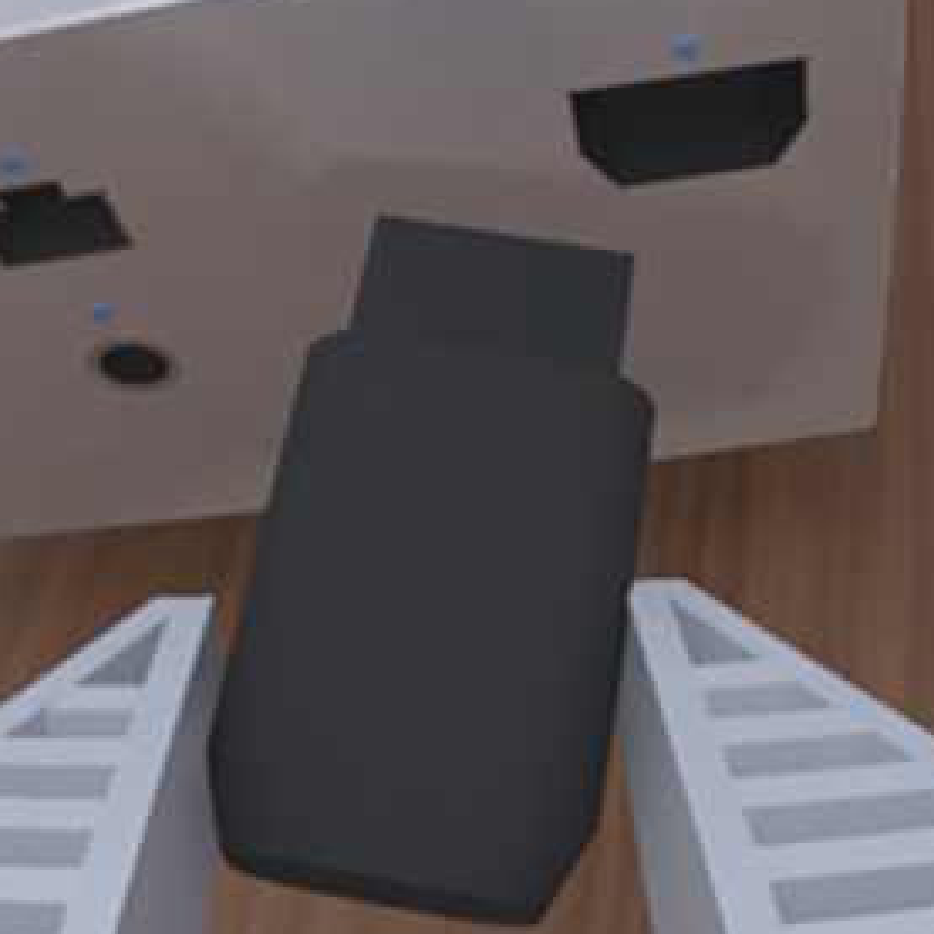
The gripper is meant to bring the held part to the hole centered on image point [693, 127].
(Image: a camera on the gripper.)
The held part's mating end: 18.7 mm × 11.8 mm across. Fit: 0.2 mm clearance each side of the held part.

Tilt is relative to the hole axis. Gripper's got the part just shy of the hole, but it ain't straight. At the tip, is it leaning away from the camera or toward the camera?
Toward
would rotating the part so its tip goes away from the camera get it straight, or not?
yes
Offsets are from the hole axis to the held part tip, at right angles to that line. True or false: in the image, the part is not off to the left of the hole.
False
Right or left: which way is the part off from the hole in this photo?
It's off to the left.
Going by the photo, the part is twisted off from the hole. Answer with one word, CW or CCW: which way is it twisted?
CW
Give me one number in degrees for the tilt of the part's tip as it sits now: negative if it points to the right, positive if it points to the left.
-13°
